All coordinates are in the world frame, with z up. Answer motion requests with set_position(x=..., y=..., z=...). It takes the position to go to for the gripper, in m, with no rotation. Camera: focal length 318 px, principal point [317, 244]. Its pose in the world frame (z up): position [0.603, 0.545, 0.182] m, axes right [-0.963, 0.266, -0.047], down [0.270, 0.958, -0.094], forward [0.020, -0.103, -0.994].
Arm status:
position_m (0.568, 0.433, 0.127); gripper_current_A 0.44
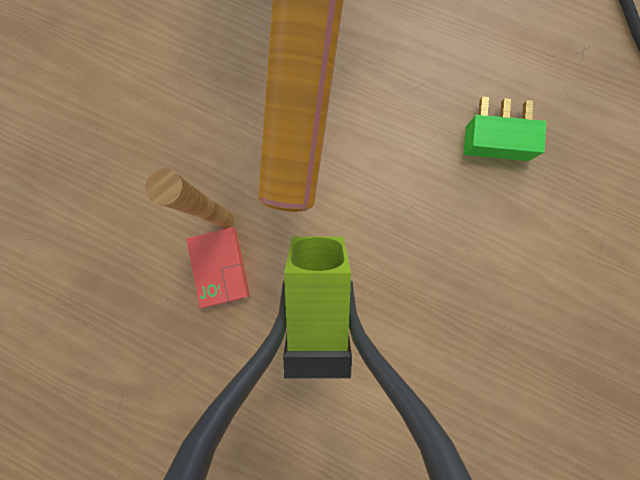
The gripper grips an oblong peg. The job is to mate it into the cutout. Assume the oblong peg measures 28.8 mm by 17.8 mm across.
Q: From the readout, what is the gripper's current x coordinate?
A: 0.568

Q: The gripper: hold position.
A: set_position(x=0.568, y=0.433, z=0.127)
